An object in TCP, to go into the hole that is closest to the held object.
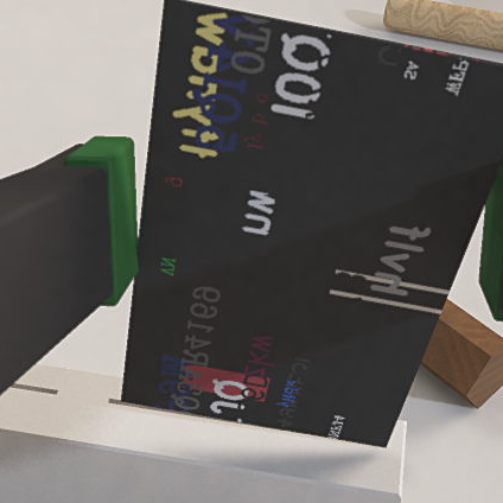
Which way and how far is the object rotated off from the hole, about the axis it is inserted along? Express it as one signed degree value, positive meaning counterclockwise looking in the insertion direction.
+6°

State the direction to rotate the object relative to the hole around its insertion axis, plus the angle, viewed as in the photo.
clockwise, 6°

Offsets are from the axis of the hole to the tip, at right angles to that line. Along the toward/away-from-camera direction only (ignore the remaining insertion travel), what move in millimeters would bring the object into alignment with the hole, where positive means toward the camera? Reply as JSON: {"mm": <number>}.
{"mm": -5.0}

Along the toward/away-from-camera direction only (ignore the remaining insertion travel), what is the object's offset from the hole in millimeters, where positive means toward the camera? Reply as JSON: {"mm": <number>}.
{"mm": 5.0}

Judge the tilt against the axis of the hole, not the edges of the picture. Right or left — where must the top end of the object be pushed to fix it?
It must be pushed to the left.

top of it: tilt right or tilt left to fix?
left

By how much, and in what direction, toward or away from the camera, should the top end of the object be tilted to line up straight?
2° away from the camera

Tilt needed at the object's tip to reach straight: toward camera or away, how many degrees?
Toward, 2°

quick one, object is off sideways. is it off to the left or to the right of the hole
to the right
